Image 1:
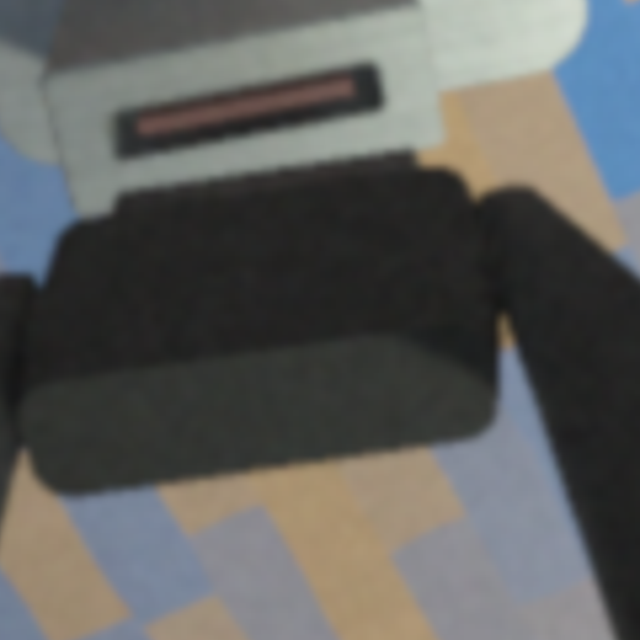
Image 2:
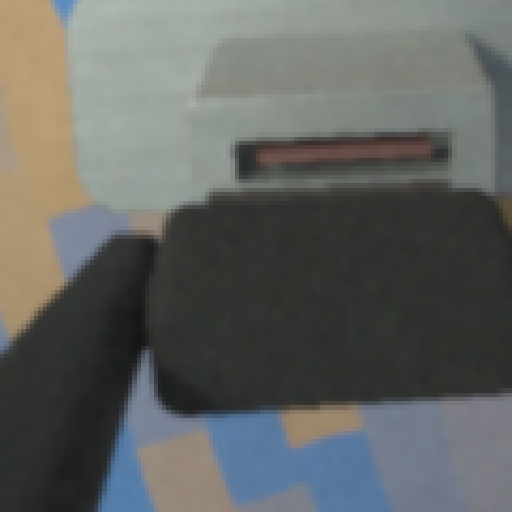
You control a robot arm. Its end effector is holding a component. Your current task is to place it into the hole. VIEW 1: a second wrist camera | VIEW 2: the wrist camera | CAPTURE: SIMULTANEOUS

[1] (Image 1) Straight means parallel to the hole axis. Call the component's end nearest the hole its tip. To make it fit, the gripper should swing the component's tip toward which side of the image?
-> Left

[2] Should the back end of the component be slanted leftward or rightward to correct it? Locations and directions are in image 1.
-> It should be slanted rightward.

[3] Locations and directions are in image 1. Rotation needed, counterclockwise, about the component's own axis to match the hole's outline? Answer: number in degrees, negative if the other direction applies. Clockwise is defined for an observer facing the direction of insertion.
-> +1

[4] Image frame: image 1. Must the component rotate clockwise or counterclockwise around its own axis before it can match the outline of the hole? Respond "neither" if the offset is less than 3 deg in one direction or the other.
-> neither

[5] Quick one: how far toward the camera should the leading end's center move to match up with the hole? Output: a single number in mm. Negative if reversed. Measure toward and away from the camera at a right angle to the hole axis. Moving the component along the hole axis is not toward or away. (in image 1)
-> 0
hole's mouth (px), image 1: (245, 111)
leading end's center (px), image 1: (269, 192)
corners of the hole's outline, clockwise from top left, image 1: (101, 113), (378, 59), (387, 110), (114, 163)
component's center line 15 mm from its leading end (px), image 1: (263, 311)
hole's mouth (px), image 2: (345, 156)
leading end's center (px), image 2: (330, 204)
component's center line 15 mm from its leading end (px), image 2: (339, 286)
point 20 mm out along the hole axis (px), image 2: (348, 241)
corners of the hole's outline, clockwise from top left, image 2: (232, 140), (455, 129), (456, 172), (235, 184)
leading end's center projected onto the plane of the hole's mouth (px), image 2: (330, 153)
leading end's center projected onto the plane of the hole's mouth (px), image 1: (265, 112)
